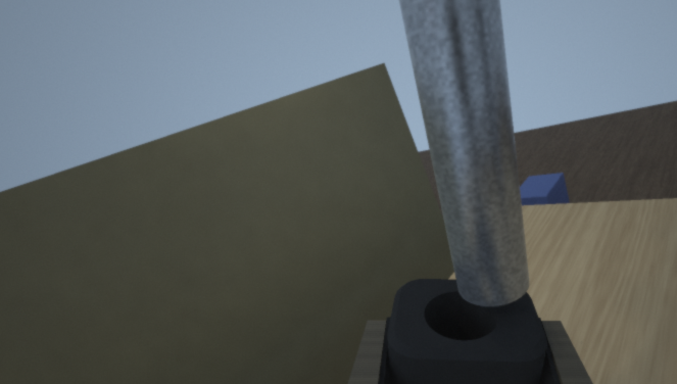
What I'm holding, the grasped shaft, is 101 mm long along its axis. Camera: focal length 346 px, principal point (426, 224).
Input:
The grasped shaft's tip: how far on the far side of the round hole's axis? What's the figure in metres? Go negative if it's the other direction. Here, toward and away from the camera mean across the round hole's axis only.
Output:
+0.007

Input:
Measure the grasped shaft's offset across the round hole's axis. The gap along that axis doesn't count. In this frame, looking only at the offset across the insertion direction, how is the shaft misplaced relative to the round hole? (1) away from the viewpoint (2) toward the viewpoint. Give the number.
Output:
1
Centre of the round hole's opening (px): (460, 313)
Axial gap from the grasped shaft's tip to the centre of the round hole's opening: 0.004 m
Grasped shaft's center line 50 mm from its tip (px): (465, 107)
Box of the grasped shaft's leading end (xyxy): [466, 274, 522, 307]
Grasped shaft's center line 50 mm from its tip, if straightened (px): (512, 103)
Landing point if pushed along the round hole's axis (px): (492, 301)
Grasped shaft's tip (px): (493, 289)
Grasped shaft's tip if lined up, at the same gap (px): (461, 301)
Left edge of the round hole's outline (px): (424, 309)
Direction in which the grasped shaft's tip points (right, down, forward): [0.20, 0.90, 0.40]

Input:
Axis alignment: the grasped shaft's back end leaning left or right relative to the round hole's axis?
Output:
Left

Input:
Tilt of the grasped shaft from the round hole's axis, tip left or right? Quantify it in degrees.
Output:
Right, 12 degrees
